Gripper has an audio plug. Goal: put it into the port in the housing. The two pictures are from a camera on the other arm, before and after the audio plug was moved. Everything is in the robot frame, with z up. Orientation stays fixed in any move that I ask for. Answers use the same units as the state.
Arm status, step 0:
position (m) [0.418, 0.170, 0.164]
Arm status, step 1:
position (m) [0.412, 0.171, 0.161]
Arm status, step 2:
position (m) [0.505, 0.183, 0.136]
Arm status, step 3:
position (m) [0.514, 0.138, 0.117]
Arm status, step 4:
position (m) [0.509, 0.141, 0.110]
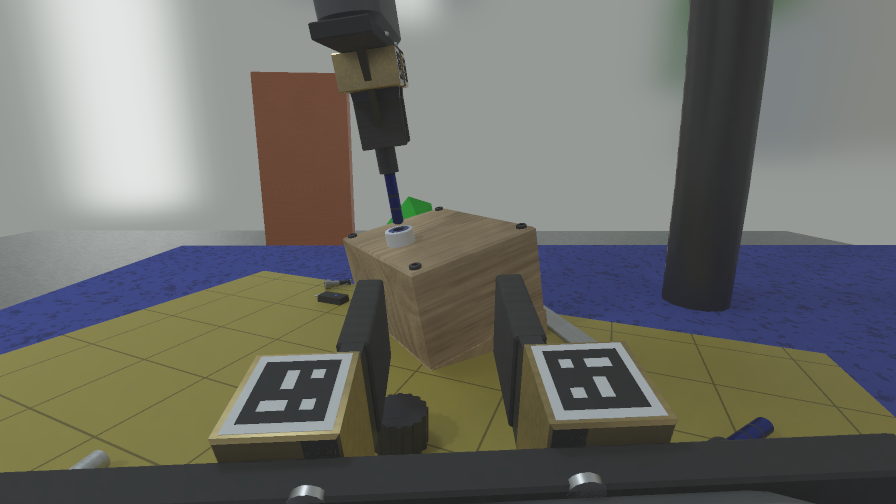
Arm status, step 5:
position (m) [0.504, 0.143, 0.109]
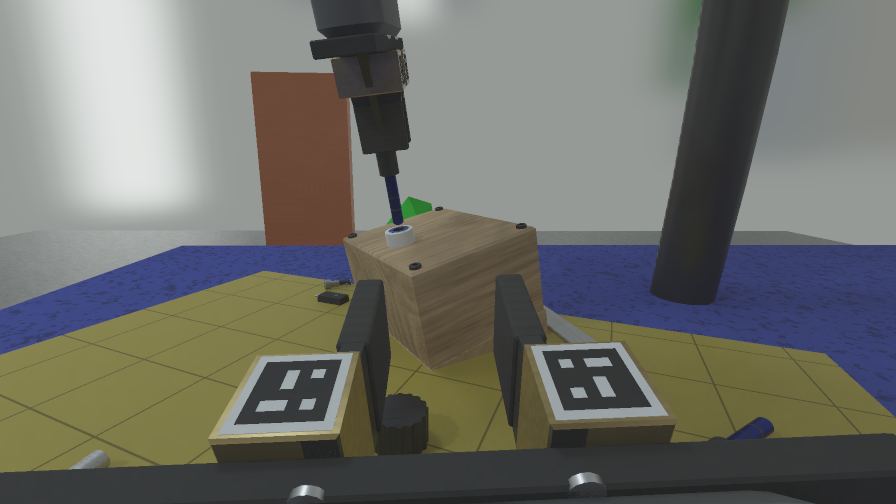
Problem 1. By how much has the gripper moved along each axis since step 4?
[-0.005, 0.002, -0.001]

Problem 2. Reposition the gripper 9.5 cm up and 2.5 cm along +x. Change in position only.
[0.025, 0.000, 0.095]
